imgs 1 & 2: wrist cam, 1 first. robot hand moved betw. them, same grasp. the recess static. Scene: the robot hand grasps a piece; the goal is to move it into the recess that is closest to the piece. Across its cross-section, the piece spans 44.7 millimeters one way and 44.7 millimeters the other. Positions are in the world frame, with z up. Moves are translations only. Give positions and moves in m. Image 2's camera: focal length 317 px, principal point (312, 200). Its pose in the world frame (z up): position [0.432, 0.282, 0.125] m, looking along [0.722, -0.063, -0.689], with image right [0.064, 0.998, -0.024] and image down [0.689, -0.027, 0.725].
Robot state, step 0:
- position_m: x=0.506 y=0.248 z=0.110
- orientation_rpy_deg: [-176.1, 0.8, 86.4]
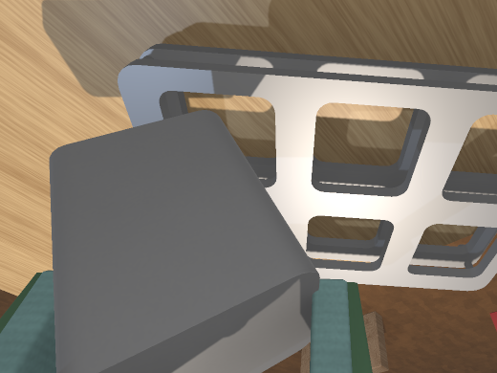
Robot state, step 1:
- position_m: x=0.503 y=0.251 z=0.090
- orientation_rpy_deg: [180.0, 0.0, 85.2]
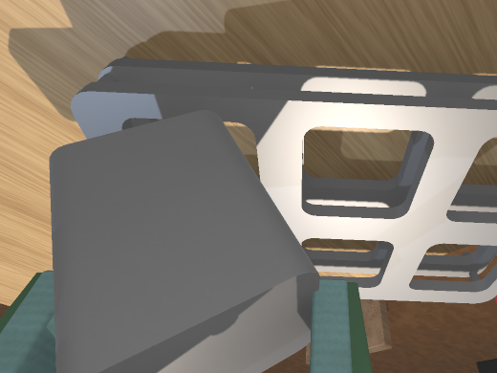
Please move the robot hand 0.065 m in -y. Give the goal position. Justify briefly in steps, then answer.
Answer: Now at x=0.503 y=0.251 z=0.090
Move by x=0.000 y=-0.065 z=0.000
x: 0.503 + 0.000 = 0.503
y: 0.251 - 0.065 = 0.186
z: 0.090 + 0.000 = 0.090
=> x=0.503 y=0.186 z=0.090

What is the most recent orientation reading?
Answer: [180.0, 0.0, 85.2]
